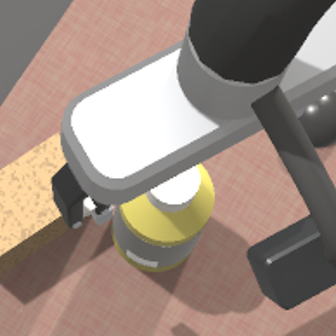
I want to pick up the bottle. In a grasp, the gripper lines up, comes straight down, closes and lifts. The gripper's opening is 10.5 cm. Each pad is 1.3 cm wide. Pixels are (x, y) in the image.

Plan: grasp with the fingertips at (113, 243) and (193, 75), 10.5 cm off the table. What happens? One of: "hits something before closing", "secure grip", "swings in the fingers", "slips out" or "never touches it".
slips out
